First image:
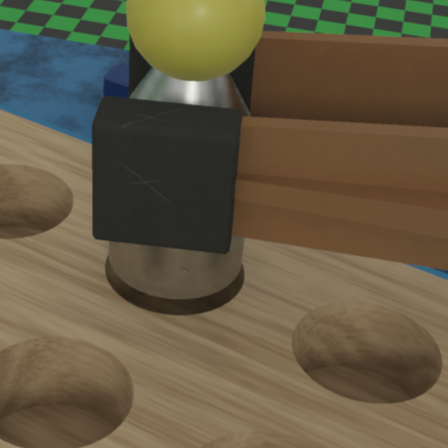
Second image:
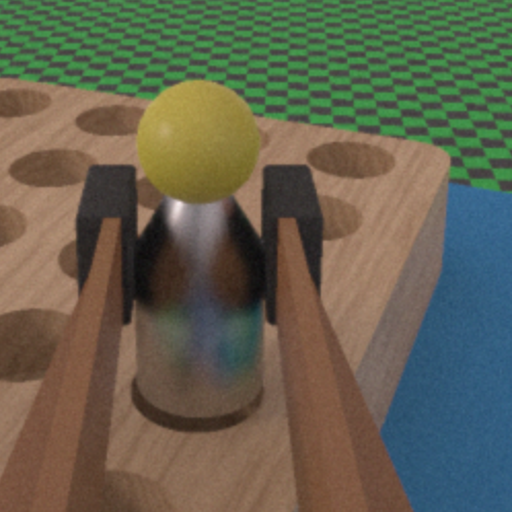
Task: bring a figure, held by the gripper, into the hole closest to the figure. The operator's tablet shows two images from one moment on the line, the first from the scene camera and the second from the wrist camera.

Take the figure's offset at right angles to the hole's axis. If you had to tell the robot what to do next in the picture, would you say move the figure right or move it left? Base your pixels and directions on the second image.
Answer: I'd say move it left.
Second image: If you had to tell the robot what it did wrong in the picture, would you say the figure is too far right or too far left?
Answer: I'd say it's too far right.
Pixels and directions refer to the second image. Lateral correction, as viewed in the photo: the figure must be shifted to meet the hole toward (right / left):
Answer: Left
